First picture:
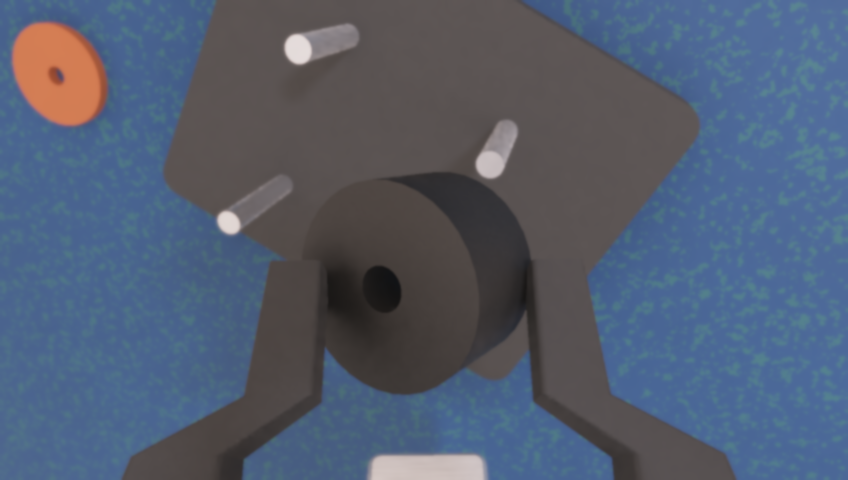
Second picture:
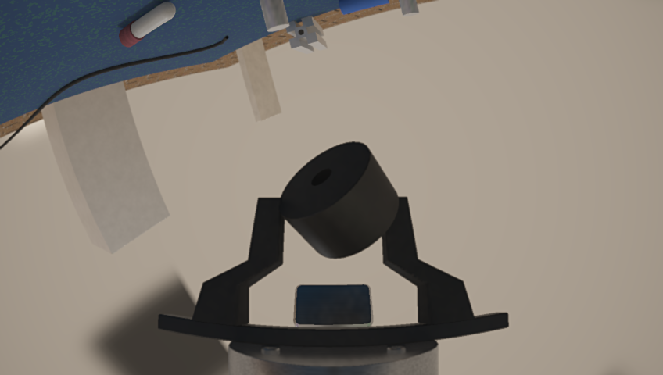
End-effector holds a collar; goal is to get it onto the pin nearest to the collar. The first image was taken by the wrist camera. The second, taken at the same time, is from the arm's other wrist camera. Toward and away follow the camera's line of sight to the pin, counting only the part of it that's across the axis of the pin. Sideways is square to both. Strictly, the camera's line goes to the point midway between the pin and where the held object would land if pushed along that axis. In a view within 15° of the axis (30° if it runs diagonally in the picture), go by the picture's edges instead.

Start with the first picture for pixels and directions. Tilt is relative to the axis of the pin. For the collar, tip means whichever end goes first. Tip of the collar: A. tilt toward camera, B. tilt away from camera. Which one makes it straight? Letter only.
A

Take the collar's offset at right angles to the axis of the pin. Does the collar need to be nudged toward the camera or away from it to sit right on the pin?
Toward it

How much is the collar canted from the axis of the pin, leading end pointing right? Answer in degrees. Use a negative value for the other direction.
22

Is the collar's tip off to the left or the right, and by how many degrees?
The right, 22°
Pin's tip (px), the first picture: [489, 164]
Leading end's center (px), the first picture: [445, 265]
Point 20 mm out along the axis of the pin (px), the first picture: [478, 188]
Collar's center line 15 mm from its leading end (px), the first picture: [402, 281]
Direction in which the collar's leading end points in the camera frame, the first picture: [0.54, -0.16, 0.83]
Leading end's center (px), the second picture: [321, 176]
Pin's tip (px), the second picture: [278, 28]
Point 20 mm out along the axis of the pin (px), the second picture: [293, 83]
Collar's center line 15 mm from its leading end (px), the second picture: [344, 206]
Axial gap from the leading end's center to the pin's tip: 52.2 mm
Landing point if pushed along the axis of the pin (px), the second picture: [280, 23]
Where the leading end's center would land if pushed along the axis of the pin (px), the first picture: [483, 183]

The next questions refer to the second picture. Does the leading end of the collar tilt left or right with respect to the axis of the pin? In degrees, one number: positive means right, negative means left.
-21

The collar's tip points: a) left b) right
a

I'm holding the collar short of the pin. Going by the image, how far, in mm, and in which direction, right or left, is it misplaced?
0.9 mm, right

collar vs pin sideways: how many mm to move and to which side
0.9 mm, left
